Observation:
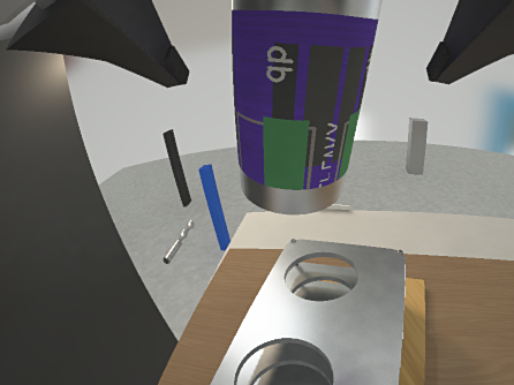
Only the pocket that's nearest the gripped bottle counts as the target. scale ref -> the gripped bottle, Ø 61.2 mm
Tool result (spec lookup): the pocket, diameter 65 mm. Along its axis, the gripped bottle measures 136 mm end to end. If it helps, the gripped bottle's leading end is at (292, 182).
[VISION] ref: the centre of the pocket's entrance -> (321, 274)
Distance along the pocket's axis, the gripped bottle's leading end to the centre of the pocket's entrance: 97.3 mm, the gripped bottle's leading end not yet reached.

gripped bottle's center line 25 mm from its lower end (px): (294, 146)
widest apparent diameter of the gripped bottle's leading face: 95 px
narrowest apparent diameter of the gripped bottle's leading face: 57 px
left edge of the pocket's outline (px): (284, 277)
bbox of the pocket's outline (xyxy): [284, 252, 358, 301]
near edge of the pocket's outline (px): (324, 301)
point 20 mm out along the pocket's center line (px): (320, 255)
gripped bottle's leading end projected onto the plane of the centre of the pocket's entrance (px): (305, 297)
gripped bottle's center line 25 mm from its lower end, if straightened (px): (288, 142)
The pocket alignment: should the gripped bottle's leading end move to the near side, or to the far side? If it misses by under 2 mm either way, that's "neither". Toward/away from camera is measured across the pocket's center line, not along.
far side
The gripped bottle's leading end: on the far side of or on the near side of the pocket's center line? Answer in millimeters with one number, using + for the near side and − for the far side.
27.1
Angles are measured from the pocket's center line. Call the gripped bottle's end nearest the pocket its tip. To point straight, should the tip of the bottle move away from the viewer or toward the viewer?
toward
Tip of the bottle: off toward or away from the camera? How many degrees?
Away, 15°
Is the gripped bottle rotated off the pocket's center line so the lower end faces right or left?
left
